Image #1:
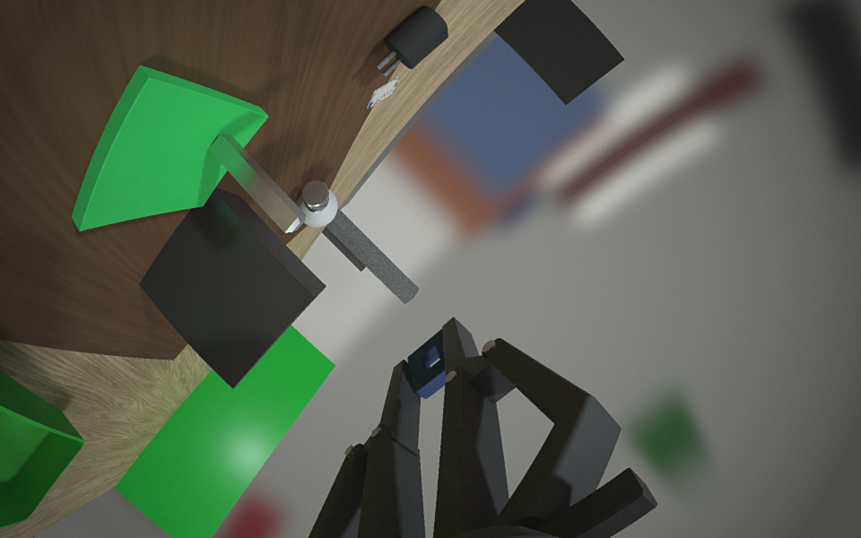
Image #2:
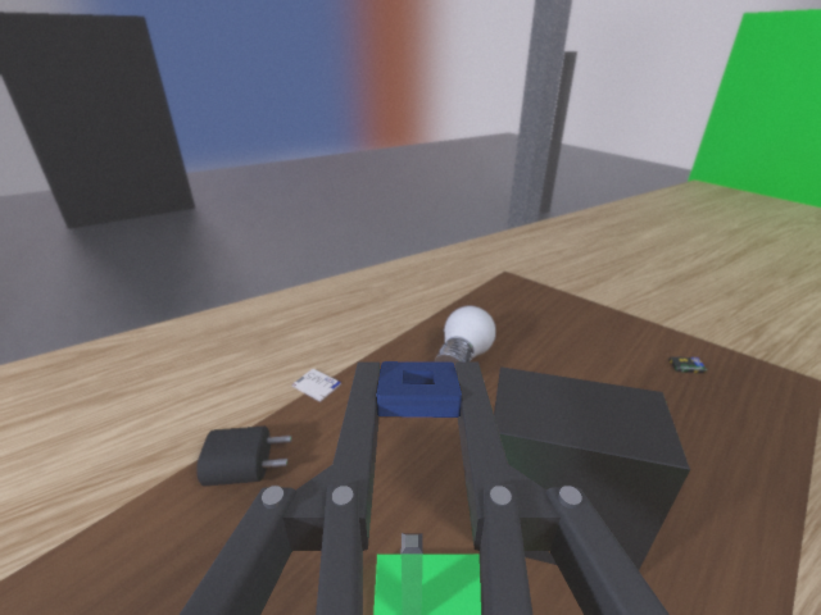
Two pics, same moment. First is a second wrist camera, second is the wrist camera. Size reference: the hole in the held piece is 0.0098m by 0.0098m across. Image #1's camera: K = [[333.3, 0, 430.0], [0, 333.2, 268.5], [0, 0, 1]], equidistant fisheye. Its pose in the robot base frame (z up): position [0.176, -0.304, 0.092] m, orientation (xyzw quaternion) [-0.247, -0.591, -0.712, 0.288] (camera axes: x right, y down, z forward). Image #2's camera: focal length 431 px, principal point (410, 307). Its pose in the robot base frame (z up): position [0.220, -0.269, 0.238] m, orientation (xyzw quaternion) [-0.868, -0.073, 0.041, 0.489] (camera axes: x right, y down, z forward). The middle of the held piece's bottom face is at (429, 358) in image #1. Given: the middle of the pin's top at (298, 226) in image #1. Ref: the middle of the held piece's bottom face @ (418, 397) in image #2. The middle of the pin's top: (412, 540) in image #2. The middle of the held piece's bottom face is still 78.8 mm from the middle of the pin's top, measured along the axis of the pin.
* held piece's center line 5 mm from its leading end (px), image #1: (436, 364)
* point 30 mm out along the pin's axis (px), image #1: (349, 278)
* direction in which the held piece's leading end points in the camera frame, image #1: [-0.66, -0.61, -0.43]
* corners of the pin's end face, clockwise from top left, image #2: (405, 534), (418, 534), (418, 547), (405, 547)
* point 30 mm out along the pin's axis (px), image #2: (412, 494)
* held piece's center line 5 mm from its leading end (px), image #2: (418, 383)
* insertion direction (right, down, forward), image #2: [0.00, 0.85, 0.52]
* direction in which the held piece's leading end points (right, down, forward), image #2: [-0.01, 0.96, 0.27]
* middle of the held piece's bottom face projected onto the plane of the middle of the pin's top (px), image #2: (416, 542)
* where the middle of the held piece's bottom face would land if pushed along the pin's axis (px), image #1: (295, 229)
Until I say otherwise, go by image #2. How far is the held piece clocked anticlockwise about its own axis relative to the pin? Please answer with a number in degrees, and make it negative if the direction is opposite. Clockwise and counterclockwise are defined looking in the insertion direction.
-0.1
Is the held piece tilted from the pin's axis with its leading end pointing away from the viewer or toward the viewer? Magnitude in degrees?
toward, 15.6°
